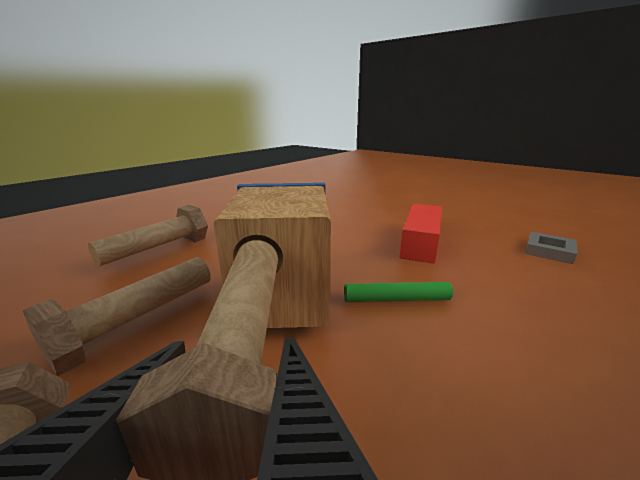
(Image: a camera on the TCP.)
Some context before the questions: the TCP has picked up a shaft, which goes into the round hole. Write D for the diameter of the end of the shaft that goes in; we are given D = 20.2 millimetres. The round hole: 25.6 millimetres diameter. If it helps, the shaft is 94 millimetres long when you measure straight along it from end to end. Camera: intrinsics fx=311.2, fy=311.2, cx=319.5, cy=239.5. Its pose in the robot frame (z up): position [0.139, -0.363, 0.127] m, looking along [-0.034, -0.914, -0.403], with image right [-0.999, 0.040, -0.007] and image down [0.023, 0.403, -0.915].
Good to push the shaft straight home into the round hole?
Yes. It's lined up and straight, so push it straight in.

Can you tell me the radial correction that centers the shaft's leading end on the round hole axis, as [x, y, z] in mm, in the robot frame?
[0.3, 0.0, -1.2]

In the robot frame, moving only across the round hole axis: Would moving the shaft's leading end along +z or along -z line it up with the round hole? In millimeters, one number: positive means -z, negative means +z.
1.2

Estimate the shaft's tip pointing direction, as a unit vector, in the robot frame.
[0.01, -1.00, 0.00]

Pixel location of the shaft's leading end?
[257, 258]

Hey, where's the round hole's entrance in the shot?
[258, 257]

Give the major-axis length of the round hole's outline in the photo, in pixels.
50 px

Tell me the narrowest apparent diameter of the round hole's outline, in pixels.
44 px

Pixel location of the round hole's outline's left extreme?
[233, 250]

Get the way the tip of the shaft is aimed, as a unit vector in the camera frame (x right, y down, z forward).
[-0.05, -0.40, 0.92]

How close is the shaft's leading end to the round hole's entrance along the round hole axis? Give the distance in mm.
3.6 mm

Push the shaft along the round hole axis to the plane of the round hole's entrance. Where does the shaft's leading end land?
[258, 255]
